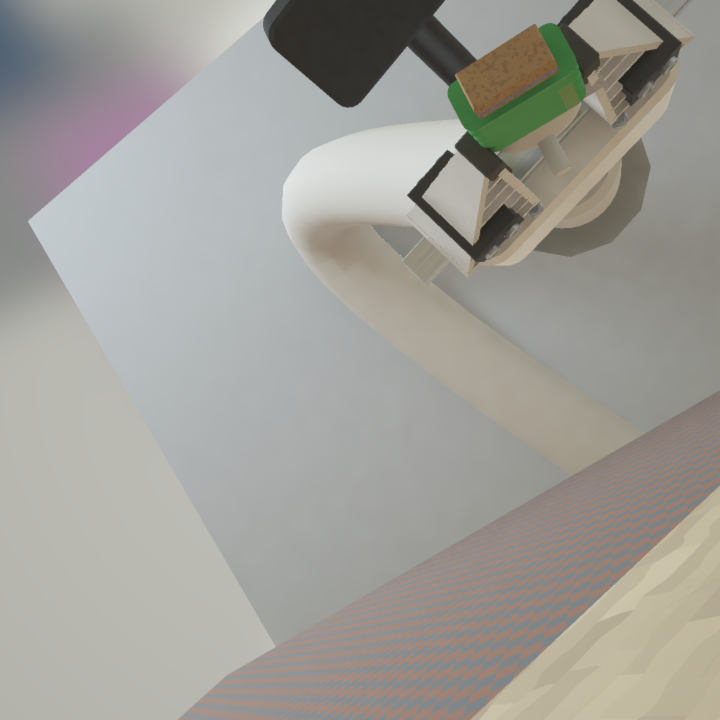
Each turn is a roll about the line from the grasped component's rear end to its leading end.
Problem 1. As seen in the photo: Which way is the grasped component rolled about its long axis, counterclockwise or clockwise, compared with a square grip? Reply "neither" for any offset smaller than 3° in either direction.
clockwise
